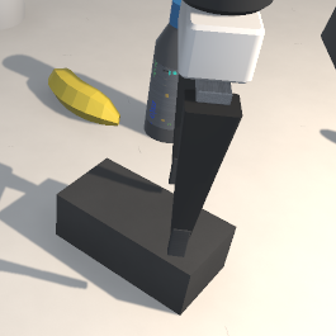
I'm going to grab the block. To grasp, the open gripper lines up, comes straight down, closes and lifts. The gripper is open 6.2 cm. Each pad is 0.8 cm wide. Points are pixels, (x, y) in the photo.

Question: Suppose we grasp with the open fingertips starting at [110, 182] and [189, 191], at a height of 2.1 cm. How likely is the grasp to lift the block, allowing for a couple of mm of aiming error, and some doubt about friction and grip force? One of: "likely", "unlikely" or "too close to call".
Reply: unlikely
